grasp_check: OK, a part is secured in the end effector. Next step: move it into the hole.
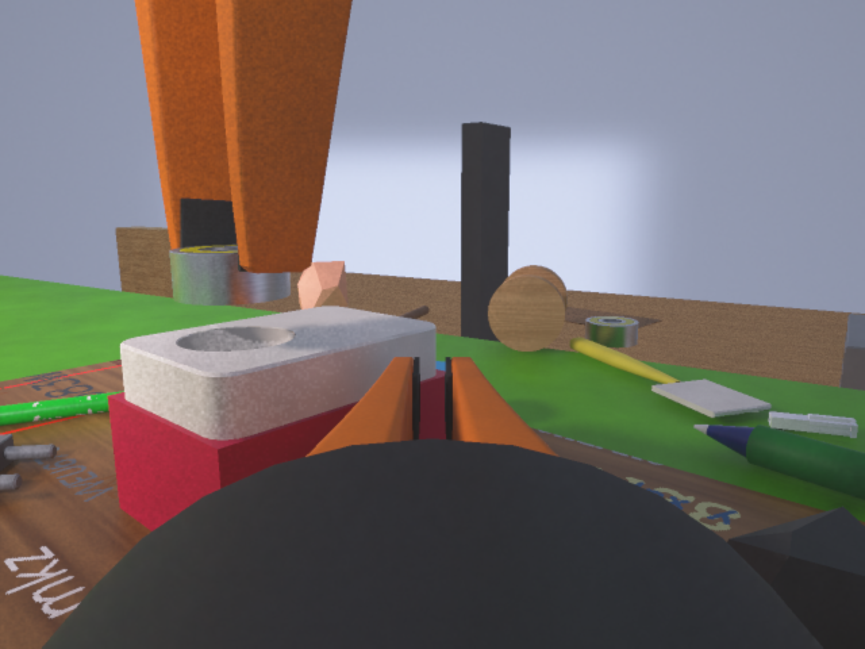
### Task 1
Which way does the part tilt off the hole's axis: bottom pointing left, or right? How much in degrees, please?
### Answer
0°
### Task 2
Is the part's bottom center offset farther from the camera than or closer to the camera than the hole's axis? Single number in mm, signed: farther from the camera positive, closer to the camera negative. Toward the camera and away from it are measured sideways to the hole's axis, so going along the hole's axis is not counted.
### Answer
0.1
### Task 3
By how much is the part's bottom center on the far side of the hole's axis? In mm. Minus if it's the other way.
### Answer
0.1
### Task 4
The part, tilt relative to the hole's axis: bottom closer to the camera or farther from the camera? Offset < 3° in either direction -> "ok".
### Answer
ok
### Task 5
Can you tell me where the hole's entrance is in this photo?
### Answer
(237, 337)
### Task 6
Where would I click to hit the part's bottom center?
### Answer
(233, 295)
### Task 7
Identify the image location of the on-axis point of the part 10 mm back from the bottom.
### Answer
(231, 260)
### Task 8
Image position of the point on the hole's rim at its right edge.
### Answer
(294, 333)
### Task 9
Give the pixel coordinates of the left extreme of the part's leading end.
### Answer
(173, 298)
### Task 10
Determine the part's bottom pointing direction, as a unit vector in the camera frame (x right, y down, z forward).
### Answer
[0.00, 0.98, 0.20]
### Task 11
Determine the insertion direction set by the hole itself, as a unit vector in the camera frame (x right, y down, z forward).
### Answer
[0.00, 0.98, 0.20]
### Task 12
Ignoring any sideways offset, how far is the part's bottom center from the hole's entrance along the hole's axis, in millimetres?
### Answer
12.3 mm
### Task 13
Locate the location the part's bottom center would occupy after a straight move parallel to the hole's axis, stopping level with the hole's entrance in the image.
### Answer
(236, 337)
